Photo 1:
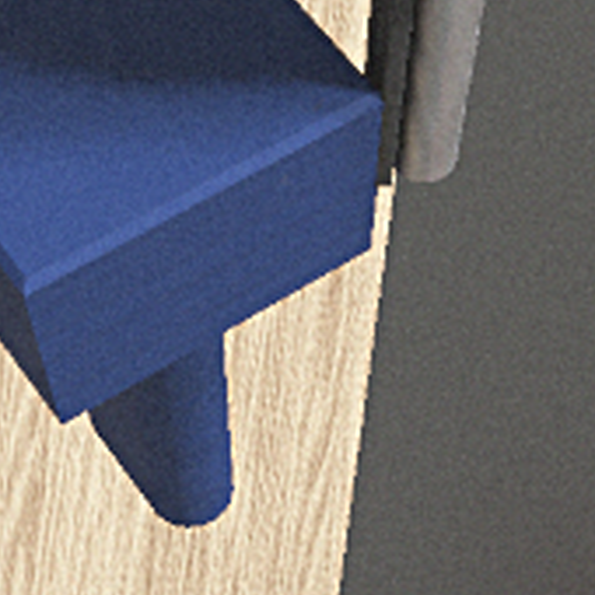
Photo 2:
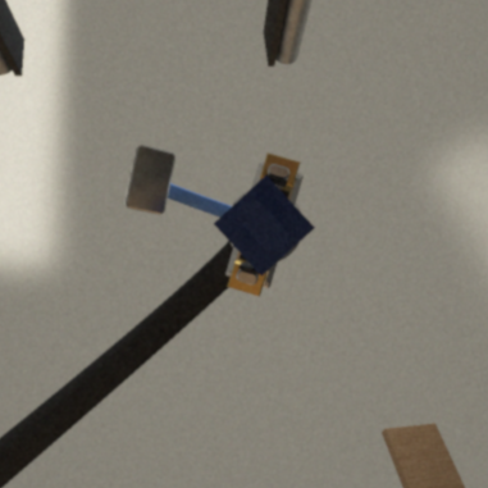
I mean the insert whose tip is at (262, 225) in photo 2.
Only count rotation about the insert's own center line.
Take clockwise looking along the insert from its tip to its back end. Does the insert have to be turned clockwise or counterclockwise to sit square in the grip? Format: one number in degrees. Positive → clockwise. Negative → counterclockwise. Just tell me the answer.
-31

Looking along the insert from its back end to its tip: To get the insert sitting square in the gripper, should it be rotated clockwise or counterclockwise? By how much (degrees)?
clockwise, 31°

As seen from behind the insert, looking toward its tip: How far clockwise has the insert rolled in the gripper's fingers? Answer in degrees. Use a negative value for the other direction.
-31

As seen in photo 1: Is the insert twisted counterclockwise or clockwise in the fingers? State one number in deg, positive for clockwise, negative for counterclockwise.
-31
